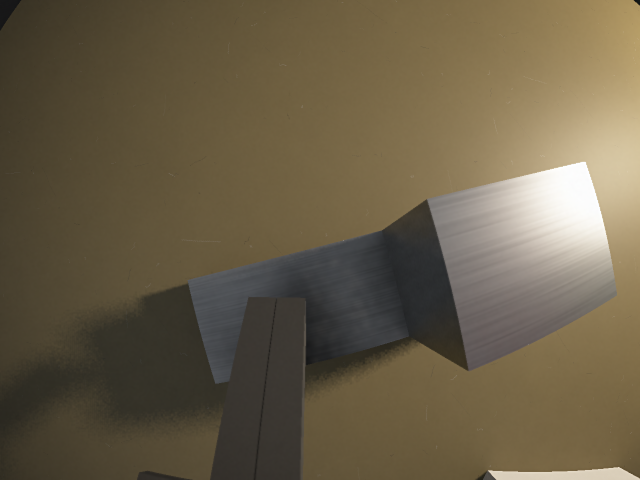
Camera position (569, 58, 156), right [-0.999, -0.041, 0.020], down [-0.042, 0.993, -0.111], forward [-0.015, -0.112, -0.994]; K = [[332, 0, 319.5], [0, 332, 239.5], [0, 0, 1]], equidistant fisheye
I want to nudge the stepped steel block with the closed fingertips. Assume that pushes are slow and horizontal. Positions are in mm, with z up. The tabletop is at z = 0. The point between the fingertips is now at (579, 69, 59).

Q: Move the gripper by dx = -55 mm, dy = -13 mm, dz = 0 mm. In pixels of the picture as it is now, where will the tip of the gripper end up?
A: (458, 276)

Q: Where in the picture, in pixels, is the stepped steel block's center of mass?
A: (440, 273)

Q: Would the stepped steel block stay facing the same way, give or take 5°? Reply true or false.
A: true
